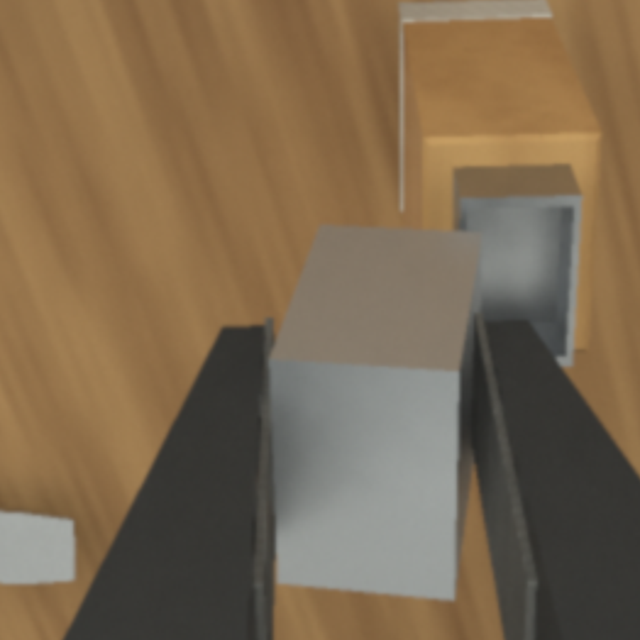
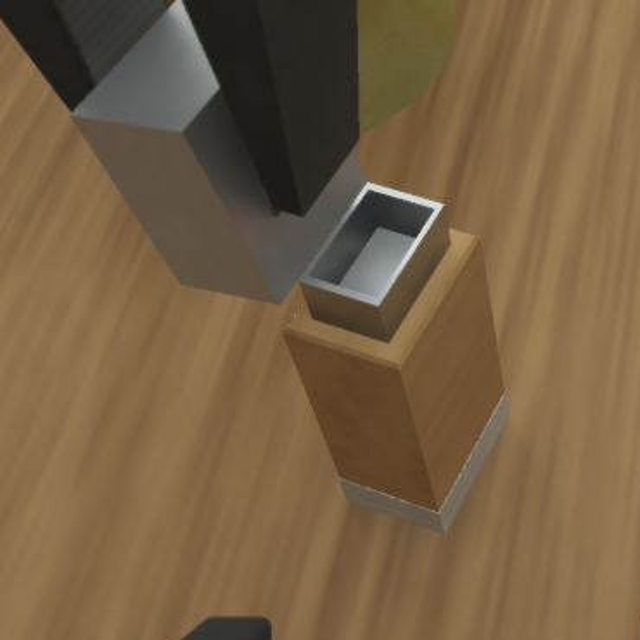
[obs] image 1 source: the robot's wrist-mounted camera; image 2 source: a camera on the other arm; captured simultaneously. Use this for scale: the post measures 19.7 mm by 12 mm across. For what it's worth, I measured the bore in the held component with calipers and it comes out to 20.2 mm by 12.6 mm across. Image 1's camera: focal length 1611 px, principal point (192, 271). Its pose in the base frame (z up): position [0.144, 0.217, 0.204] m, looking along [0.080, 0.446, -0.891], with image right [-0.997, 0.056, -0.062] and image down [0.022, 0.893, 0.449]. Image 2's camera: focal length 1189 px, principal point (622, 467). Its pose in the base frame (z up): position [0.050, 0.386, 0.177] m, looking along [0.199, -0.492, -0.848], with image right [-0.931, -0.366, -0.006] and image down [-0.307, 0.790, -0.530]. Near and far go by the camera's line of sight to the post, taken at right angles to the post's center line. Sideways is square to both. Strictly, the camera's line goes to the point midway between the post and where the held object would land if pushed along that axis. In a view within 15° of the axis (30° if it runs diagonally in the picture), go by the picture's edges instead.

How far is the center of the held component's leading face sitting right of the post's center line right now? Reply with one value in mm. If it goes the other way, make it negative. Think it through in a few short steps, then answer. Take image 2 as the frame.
Leading end at (276, 233), post at (372, 241)
Gap along the axis ≈ 1.5 mm
Pushed straight on, it lands at (279, 240)
Its miss has a component of 88.7 px left
Scale that way ≈ 7.43 px/mm
Offset = 88.7 / 7.43 = 11.9 mm
=> -11.9
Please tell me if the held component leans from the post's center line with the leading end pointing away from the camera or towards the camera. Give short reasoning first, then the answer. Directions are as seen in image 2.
If it were straight, the held component would be seen about 46° from end-on
It's seen about 53° from end-on
Its back end leans 53 - 46 = 7° away from the camera, so its leading end points towards the camera
=> Towards
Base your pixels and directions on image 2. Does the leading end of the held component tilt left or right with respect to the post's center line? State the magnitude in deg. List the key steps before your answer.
Leading end at (276, 233)
20 mm back along its center line: (212, 113)
If it were straight, that would be at (235, 118)
The difference has a component of 20.5 px left
At about 8.42 px/mm, that's 20.5 / 8.42 = 2.4 mm
Its back end leans asin(2.4 / 20) = 7° that way, so its leading end points right
=> Right, 7 deg
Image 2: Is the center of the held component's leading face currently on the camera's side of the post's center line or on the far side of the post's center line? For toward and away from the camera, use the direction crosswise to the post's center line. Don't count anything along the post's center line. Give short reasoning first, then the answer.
Image 2: leading end at (276, 233), post at (372, 241)
Image 1: leading end at (400, 331), post at (517, 284)
Let g be the gap along the axis, d the offset away from image 2's camera, and s the offset to the right in image 2
s ≈ -11.9 mm
In image 2 it looks 3.9 mm out along the axis: 0.7 g + 0.72 d + 0.04 s = 3.9
In image 1 it looks 1.9 mm out along the axis: 0.47 g - 0.79 d - 0.4 s = 1.9
Solving: g = 1.6 mm, d = 4.6 mm
=> Far side
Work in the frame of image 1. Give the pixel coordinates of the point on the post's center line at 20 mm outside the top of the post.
(543, 384)
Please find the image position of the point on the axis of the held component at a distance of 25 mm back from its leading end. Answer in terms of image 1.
(368, 464)
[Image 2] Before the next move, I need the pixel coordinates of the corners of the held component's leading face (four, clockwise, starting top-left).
(273, 167), (368, 182), (281, 306), (181, 286)
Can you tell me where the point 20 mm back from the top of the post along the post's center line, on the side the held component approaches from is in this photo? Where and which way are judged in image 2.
(342, 129)
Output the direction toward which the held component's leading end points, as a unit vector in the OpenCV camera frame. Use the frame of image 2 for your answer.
[0.16, 0.58, 0.80]
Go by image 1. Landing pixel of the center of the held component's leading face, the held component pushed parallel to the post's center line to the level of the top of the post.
(399, 325)
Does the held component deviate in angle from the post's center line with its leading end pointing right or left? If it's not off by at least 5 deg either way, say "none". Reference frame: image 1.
Right
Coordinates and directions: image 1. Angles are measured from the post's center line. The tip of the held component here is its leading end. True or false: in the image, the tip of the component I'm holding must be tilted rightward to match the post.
False
